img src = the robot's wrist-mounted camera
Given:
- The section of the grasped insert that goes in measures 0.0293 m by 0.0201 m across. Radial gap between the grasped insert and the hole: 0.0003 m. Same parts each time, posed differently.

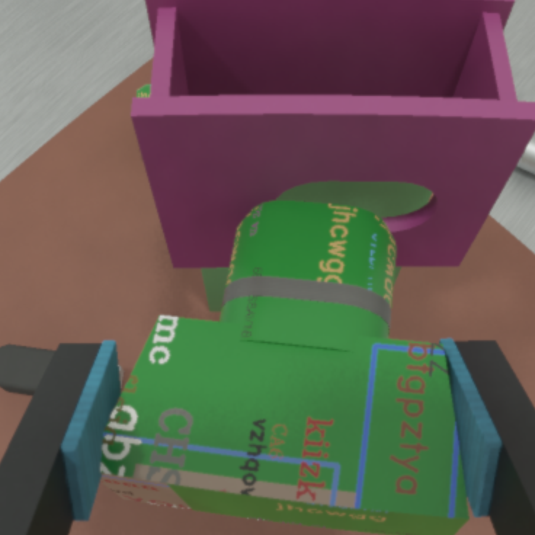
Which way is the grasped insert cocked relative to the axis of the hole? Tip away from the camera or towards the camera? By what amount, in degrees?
away, 5.8°
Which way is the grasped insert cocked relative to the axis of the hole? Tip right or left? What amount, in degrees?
right, 8.4°

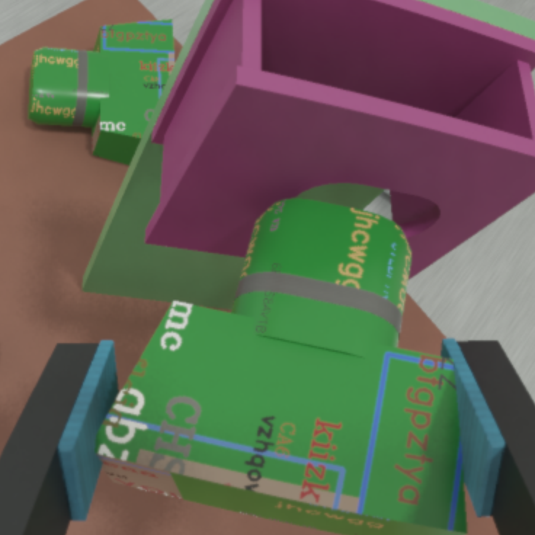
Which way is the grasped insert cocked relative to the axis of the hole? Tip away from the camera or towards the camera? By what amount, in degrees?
away, 6.9°
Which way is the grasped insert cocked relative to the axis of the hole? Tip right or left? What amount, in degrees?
right, 12.3°

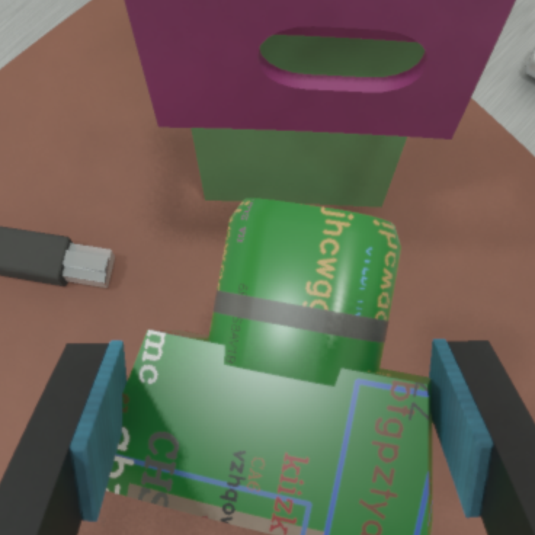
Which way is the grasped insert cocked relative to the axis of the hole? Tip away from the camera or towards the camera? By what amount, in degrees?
towards, 14.7°
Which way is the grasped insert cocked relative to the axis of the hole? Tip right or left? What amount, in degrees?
right, 9.0°

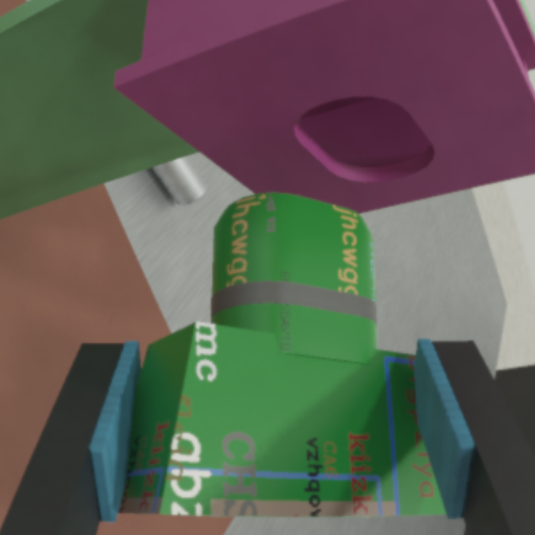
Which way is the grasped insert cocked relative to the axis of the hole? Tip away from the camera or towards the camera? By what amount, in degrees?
towards, 3.4°
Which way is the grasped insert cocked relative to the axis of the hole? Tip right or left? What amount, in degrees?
right, 0.2°

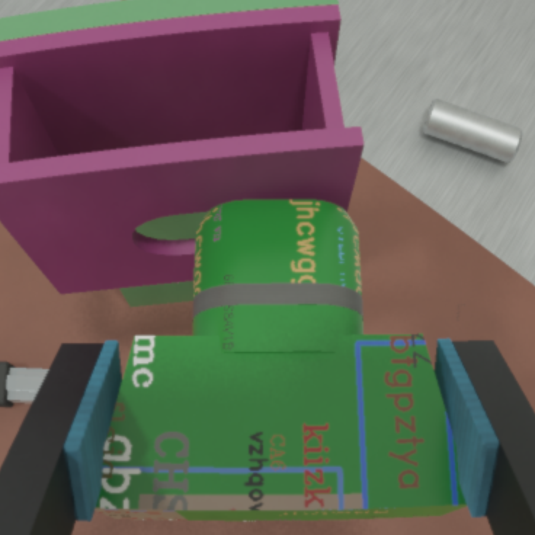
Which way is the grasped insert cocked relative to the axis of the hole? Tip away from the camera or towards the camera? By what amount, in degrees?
away, 3.9°
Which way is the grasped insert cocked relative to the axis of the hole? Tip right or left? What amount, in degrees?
right, 5.7°

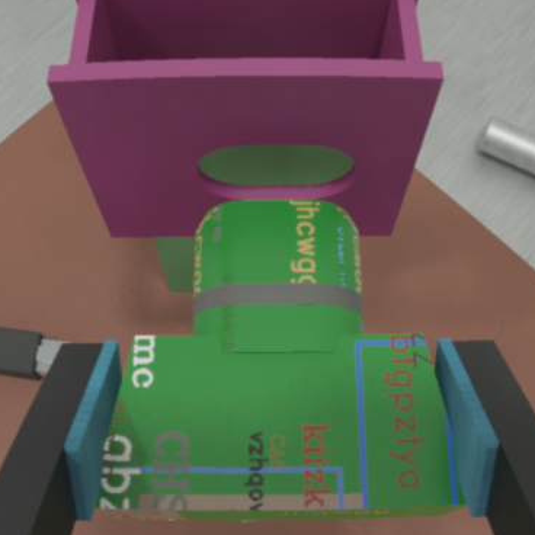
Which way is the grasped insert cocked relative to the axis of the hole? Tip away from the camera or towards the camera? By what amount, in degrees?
0.0°
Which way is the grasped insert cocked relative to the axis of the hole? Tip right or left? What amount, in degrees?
0.0°

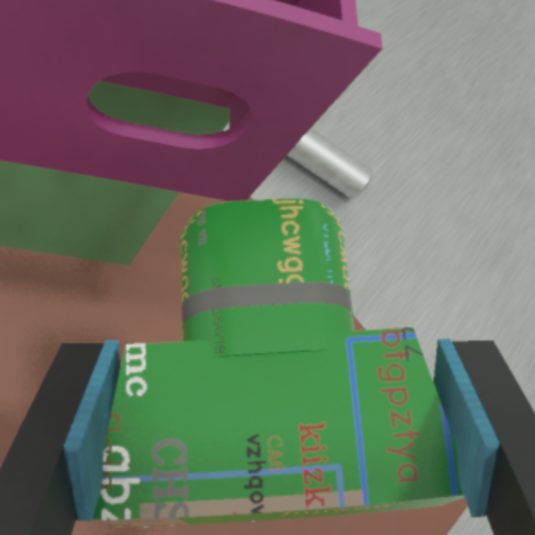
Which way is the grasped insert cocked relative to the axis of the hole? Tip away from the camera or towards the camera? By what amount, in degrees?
towards, 0.9°
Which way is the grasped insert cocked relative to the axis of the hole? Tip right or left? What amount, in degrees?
left, 3.3°

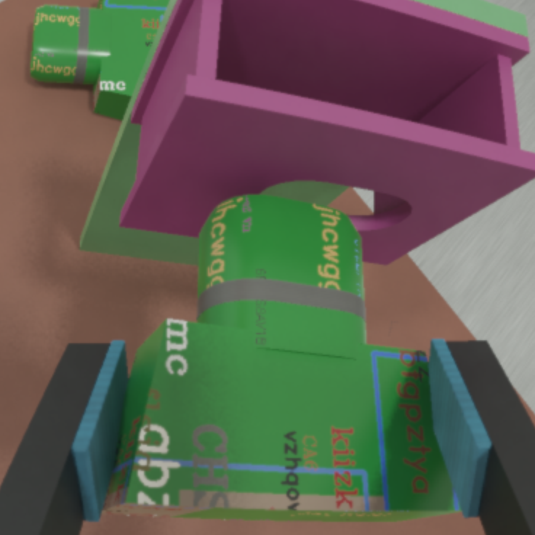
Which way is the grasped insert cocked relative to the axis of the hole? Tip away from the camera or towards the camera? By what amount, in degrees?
away, 5.2°
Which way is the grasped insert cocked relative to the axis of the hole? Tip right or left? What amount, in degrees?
left, 2.5°
